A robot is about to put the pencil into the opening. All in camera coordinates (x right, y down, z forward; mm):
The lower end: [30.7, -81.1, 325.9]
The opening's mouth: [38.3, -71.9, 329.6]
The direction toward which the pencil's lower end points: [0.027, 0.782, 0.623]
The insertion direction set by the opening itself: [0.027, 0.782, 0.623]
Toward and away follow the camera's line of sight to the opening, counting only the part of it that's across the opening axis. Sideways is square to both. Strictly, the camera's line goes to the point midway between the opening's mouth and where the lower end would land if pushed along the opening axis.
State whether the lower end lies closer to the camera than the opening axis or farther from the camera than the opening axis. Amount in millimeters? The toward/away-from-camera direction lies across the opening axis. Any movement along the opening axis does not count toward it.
2.1 mm farther

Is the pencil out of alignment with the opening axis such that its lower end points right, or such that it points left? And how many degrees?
0°

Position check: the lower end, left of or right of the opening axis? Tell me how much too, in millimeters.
7.7 mm left
